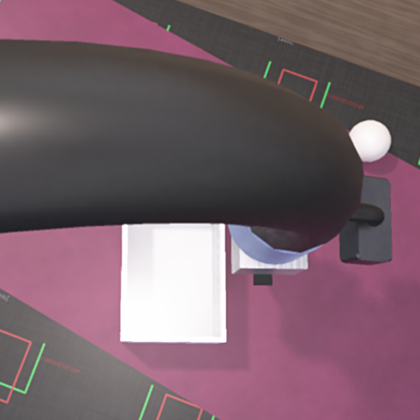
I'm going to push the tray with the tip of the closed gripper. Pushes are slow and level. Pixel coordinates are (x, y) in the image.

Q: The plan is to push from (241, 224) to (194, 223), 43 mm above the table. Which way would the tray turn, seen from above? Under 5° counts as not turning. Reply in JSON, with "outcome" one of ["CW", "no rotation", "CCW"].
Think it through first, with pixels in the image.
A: In the image, it goes mostly left.
The center of mass is at (170, 270).
The push's line passes above the center of mass.
Pushing left, above the center of mass, turns it counterclockwise.
Answer: {"outcome": "CCW"}
